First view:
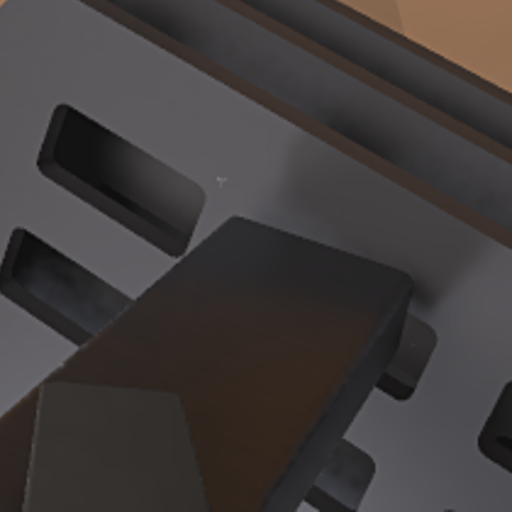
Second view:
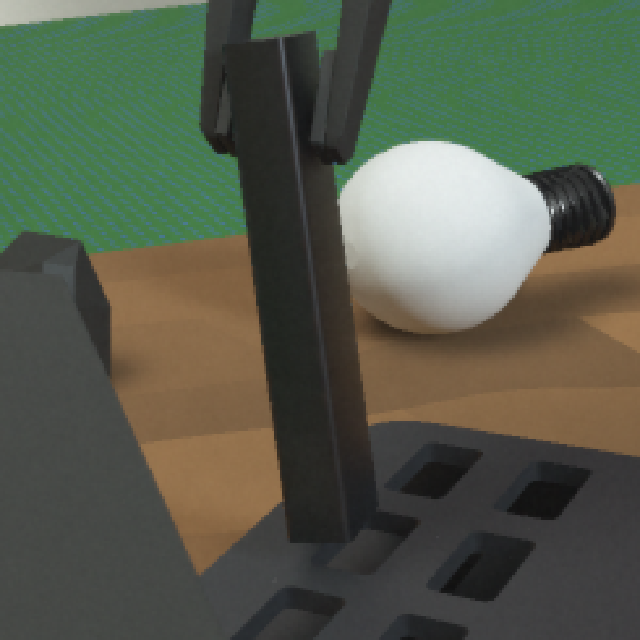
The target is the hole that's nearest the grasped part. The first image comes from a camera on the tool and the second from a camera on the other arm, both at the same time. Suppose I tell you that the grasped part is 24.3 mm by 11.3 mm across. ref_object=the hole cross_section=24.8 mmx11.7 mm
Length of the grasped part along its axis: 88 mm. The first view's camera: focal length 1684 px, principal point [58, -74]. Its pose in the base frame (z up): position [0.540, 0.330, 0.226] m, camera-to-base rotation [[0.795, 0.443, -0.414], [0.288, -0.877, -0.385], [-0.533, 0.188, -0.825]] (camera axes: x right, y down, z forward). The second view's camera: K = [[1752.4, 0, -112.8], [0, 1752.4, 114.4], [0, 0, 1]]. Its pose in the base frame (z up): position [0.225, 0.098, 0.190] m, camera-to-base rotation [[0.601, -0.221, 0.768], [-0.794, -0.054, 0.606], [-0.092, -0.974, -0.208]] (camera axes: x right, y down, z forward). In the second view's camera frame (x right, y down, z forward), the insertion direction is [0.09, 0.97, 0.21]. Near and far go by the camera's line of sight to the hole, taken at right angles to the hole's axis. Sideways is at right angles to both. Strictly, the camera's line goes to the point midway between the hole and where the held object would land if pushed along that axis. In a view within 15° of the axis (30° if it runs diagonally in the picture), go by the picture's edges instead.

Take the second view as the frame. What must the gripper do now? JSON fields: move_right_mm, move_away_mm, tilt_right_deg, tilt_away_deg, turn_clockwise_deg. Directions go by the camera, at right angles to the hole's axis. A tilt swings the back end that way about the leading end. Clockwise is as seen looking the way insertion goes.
{"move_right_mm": 5.4, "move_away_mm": 1.7, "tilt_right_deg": 5, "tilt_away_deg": -9, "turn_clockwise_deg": 11}
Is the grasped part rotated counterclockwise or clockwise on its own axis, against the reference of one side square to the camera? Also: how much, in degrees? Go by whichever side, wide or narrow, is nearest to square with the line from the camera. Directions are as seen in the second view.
Clockwise, 15 deg
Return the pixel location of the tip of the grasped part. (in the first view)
[309, 285]
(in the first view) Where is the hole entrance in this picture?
[337, 315]
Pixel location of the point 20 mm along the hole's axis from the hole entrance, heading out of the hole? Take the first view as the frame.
[268, 381]
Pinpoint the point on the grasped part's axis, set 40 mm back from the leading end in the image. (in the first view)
[208, 403]
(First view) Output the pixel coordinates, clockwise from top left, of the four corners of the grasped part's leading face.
[227, 212], [416, 275], [395, 360], [208, 295]
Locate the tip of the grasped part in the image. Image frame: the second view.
[334, 522]
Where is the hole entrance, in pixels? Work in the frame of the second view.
[366, 540]
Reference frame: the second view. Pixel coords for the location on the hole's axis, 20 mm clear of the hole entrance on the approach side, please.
[362, 436]
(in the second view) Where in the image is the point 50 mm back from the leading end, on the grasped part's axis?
[297, 246]
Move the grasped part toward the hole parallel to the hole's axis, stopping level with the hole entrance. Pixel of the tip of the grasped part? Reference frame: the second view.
[335, 544]
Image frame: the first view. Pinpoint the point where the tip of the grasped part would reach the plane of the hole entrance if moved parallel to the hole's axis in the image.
[323, 273]
